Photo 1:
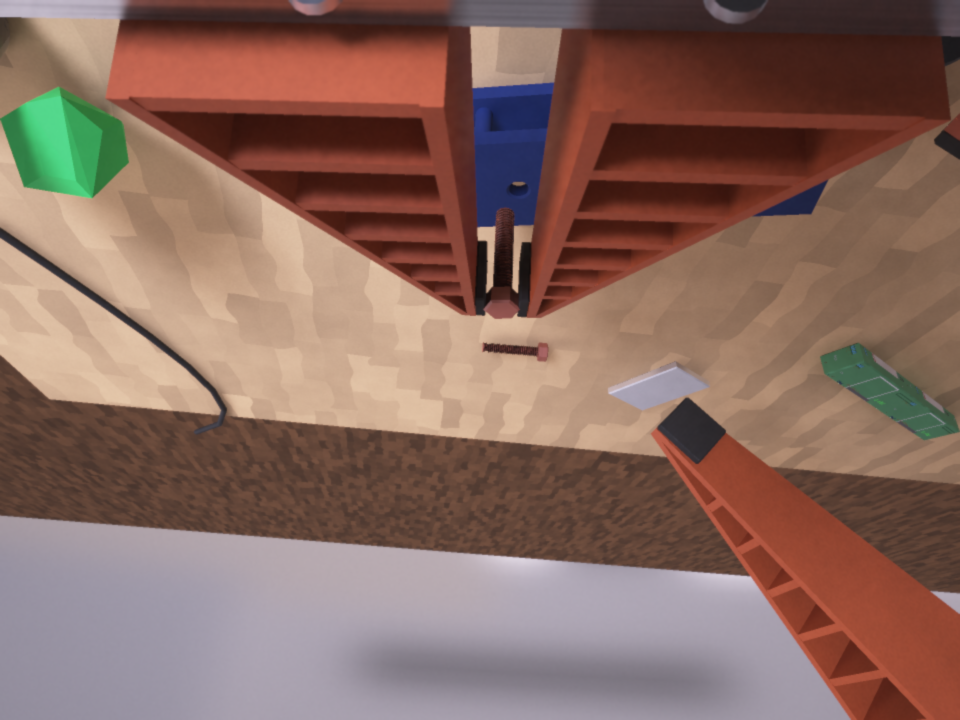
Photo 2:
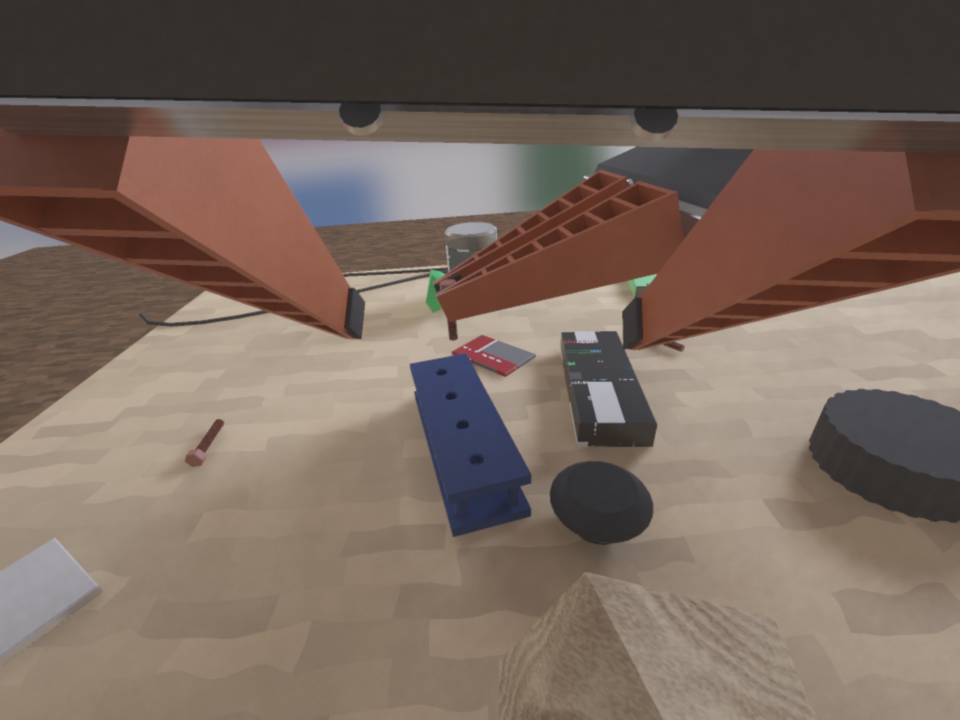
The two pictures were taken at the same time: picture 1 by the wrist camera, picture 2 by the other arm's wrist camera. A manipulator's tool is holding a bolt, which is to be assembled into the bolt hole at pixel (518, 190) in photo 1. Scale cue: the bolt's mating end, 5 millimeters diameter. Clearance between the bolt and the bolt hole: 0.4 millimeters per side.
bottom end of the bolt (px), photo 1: [505, 213]
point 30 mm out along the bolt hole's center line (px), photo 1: [516, 273]
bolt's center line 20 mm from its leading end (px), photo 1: [503, 273]
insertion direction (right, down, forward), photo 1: [0.06, -0.86, 0.50]
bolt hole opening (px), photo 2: [441, 371]
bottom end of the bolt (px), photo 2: [453, 338]
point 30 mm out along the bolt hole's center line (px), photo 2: [435, 320]
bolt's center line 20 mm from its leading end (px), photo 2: [450, 303]
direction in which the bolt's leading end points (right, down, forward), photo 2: [0.07, 0.85, 0.52]
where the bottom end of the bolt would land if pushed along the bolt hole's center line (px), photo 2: [456, 366]
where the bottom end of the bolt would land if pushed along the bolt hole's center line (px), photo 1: [506, 168]

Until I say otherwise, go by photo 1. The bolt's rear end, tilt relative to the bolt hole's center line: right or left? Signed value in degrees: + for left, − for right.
0

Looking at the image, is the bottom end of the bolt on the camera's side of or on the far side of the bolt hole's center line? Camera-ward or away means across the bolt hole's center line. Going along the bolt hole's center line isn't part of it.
camera's side
